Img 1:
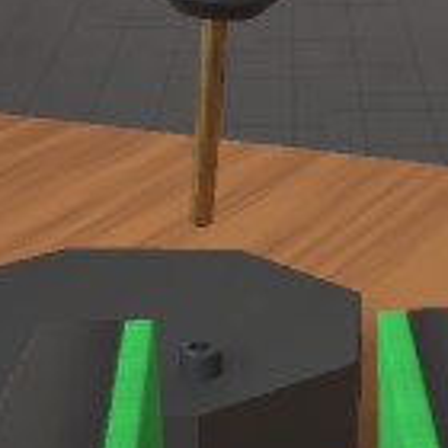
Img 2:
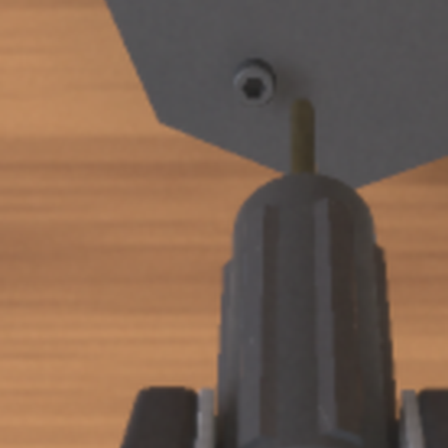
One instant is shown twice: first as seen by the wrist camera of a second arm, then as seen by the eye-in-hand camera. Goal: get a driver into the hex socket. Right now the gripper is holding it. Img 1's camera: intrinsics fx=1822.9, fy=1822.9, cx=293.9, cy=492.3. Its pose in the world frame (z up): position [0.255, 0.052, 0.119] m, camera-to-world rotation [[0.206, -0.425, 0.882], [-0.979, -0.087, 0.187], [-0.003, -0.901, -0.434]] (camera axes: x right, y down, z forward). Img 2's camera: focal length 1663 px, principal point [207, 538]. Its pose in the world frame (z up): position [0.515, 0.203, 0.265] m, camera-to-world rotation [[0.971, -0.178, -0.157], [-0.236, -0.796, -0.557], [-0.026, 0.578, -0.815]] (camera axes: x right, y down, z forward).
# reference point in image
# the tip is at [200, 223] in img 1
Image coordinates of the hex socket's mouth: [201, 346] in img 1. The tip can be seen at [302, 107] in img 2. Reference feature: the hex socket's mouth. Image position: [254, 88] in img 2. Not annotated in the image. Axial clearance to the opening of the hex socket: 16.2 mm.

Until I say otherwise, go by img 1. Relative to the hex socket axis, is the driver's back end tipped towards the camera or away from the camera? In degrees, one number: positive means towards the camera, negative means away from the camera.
4
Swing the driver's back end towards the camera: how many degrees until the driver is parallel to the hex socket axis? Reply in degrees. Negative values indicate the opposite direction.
-4
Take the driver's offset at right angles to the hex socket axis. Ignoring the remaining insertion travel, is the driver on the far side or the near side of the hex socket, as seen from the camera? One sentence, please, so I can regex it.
It is on the far side.
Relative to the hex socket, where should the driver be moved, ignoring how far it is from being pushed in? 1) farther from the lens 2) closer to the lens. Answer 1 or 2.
2
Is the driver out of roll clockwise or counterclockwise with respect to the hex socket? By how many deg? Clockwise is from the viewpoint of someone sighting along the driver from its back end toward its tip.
Hard to tell from this view: somewhere between 20° clockwise and 14° counterclockwise. A closer look or another angle would help.
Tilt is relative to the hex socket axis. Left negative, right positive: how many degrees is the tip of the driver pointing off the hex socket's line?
-5°
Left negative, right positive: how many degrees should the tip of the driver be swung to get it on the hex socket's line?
5°
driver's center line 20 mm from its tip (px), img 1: [210, 88]
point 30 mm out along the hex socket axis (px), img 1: [195, 143]
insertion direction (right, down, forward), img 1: [0.00, 0.90, 0.43]
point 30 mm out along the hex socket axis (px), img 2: [253, 167]
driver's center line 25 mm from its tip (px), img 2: [303, 199]
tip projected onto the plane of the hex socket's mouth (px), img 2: [299, 67]
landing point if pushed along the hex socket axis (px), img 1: [203, 328]
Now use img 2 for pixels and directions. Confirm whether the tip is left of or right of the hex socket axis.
right
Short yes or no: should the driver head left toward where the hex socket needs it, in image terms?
Yes
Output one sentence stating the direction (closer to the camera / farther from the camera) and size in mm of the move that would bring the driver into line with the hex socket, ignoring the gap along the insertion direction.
Move it 3 mm farther from the camera.
